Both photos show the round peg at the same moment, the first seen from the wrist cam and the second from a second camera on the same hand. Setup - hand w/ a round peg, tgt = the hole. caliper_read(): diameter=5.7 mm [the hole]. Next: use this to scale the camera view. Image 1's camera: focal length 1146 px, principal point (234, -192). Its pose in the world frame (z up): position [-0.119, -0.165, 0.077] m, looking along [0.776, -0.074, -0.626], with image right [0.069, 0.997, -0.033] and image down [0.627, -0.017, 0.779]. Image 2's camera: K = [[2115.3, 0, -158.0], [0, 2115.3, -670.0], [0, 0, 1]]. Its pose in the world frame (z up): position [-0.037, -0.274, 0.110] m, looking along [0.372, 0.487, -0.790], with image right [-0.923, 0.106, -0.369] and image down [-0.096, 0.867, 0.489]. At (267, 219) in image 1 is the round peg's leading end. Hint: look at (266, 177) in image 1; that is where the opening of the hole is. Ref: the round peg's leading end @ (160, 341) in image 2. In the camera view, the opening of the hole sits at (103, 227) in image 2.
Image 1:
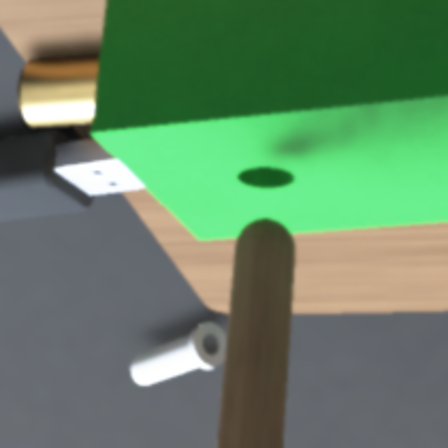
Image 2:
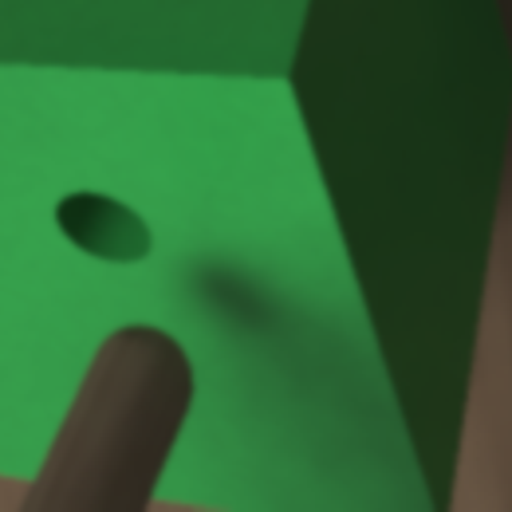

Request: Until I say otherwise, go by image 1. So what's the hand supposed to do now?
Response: Tilt the round peg's tail end 4° right and 6° to the near side, pivoting on its leading end. Move the round peg 0.0047 m to the far side. Then push it straight in.

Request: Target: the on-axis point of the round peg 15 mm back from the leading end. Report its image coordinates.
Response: (253, 405)

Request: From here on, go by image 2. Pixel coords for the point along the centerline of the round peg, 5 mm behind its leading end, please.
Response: (125, 417)

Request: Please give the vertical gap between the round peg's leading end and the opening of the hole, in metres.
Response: 0.0056 m

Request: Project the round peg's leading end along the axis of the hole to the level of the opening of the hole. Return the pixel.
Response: (185, 254)

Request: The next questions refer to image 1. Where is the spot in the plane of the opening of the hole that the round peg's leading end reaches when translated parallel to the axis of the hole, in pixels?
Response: (268, 159)

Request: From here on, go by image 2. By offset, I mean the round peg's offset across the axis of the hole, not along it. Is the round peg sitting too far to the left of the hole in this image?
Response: No
